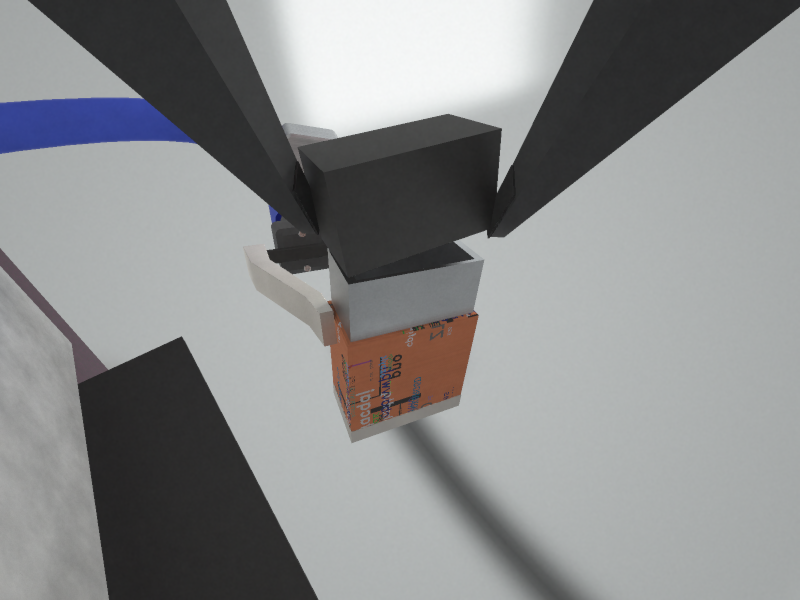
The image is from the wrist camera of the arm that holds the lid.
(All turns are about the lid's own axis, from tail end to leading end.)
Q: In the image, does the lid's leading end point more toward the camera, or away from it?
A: away
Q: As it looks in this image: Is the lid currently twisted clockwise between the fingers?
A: no
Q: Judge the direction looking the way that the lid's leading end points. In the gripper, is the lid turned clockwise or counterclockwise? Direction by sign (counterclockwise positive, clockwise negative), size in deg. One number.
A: 27
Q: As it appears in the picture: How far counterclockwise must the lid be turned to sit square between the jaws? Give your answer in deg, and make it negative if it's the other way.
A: -27
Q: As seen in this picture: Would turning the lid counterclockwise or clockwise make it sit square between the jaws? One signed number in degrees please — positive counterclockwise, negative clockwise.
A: -27
